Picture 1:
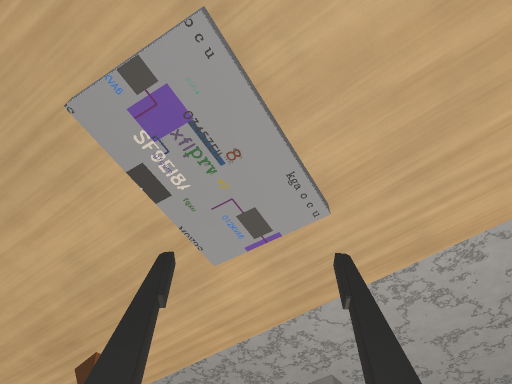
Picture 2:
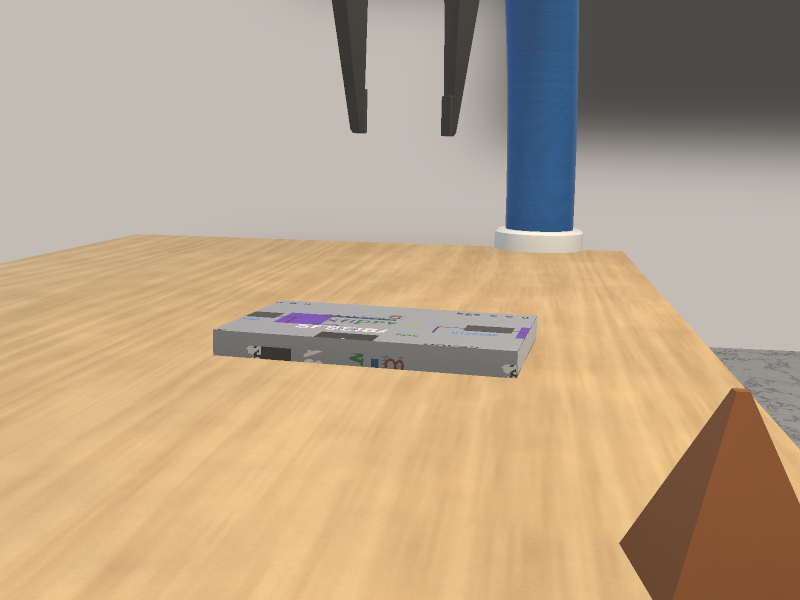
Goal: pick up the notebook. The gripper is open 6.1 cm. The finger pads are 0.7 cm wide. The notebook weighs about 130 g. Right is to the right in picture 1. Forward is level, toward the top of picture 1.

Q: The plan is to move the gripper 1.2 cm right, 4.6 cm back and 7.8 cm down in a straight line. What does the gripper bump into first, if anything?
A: Nothing
